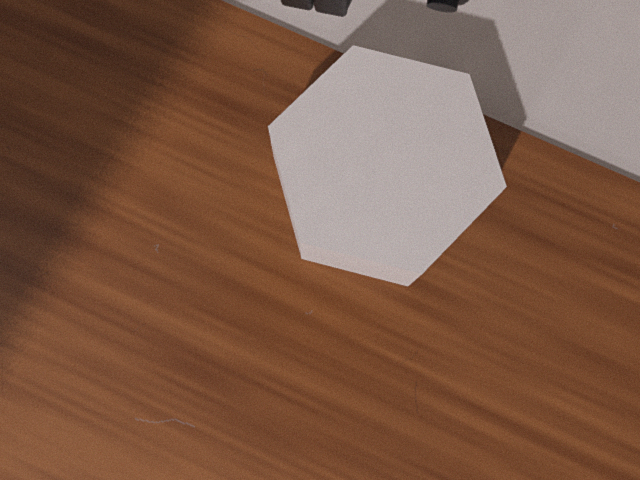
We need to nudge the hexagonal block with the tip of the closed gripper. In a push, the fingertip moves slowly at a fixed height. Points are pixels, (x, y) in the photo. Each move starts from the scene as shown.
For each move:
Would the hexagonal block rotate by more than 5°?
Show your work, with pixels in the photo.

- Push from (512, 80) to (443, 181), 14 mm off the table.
Center of mass: (381, 170)
Looking along the push, its line passes 17 mm left of the center of mass.
Pushing on the left turns it clockwise.
Answer: Yes.

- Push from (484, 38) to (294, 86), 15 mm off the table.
Center of mass: (381, 170)
Looking along the push, its line passes 32 mm right of the center of mass.
Pushing on the right turns it counterclockwise.
Answer: Yes.

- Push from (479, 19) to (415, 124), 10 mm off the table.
Center of mass: (381, 170)
Looking along the push, its line passes 1 mm left of the center of mass.
That leaves almost no lever to turn it.
Answer: No.

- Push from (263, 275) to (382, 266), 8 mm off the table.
Center of mass: (381, 170)
Looking along the push, its line passes 27 mm right of the center of mass.
Pushing on the right turns it counterclockwise.
Answer: Yes.

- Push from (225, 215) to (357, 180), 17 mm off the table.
Center of mass: (381, 170)
Looking along the push, its line passes 1 mm right of the center of mass.
That leaves almost no lever to turn it.
Answer: No.

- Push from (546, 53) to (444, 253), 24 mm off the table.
Center of mass: (381, 170)
Looking along the push, its line passes 26 mm left of the center of mass.
Pushing on the left turns it clockwise.
Answer: Yes.
